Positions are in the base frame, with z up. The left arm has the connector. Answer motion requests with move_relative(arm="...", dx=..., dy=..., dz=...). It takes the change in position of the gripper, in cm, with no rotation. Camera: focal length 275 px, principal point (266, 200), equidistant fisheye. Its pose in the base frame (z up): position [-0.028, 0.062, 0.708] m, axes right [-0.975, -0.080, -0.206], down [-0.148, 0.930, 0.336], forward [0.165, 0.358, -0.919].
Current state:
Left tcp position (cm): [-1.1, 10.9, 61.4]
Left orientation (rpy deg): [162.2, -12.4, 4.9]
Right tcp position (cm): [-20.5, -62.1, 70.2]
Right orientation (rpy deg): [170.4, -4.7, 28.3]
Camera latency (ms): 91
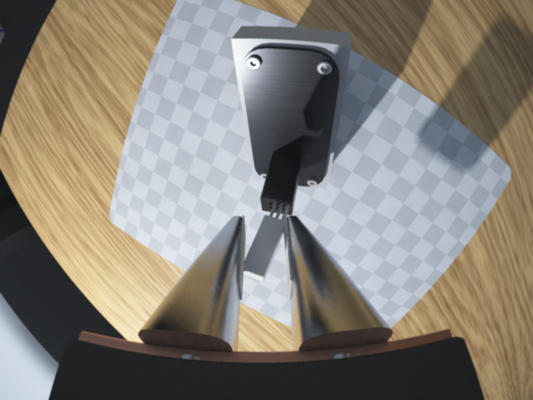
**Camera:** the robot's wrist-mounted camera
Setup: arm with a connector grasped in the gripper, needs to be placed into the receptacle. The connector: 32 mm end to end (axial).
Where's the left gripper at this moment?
[-1.1, 10.9, 61.4]
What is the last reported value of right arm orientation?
[170.4, -4.7, 28.3]
